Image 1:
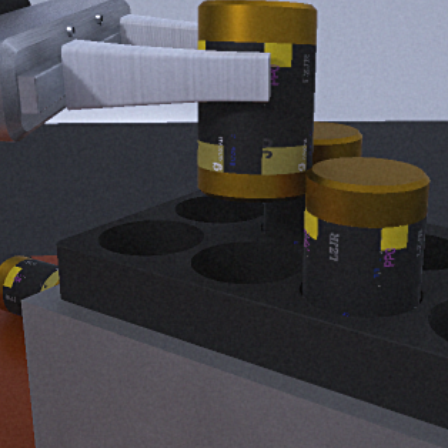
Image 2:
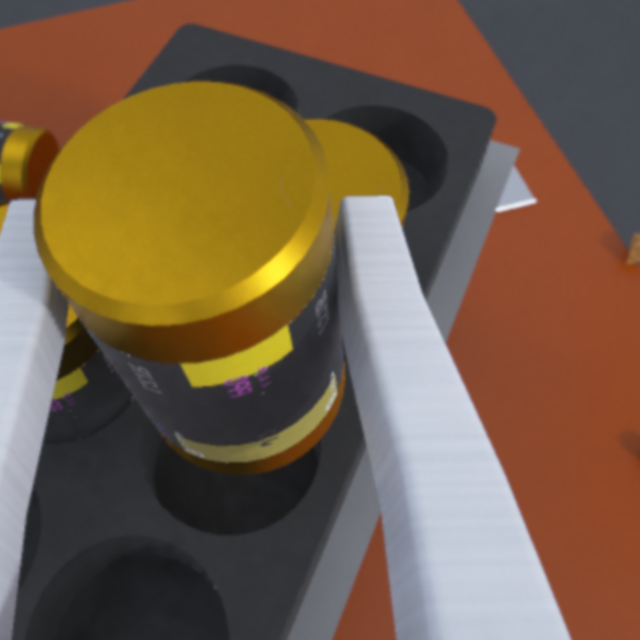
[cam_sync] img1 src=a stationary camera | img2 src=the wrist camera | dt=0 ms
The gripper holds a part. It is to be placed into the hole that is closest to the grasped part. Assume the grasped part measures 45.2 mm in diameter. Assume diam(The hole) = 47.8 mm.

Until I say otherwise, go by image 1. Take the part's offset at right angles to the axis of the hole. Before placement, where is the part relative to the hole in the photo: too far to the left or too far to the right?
It's too far to the right.
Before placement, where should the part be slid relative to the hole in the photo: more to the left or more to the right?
It should be slid more to the left.
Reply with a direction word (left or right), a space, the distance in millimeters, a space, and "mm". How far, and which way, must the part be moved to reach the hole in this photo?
left 2.6 mm
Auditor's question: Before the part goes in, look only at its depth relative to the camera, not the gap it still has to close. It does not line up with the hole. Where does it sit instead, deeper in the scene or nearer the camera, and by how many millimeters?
Nearer the camera, 6.1 mm
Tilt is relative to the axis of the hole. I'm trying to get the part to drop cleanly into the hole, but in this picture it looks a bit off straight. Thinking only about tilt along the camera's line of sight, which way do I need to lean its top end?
Toward the camera
